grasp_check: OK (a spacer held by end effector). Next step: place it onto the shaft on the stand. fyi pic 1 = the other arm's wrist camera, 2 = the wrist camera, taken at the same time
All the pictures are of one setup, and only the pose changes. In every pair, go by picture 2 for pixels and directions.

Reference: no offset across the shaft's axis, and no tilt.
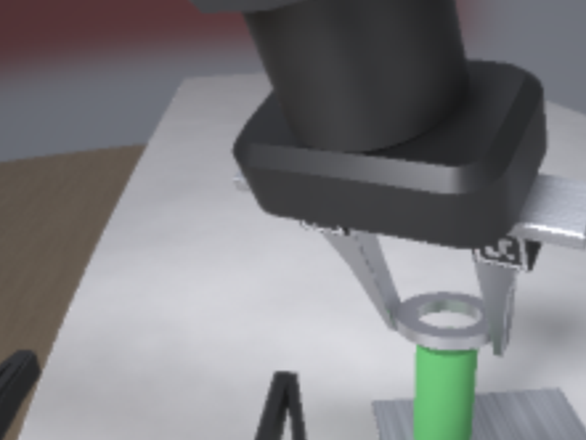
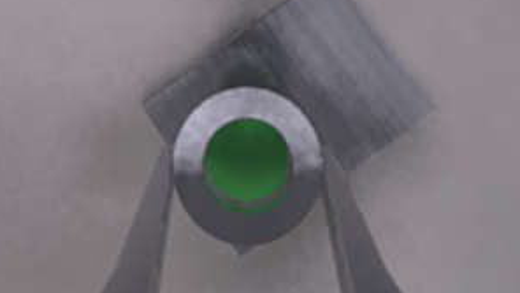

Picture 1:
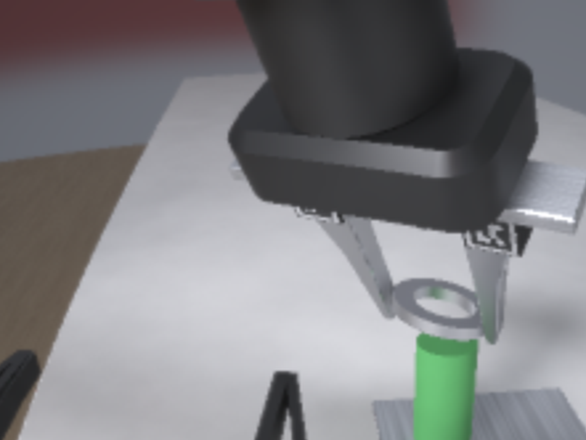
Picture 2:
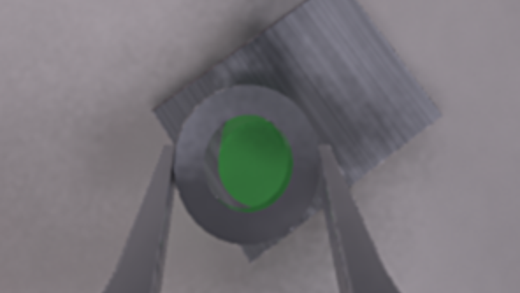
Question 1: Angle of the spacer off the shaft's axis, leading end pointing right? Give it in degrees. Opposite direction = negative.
-10.7

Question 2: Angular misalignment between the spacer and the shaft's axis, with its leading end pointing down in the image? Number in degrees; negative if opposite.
+3.7

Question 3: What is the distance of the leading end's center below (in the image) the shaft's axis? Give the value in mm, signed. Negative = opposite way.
-3

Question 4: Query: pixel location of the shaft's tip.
(259, 163)
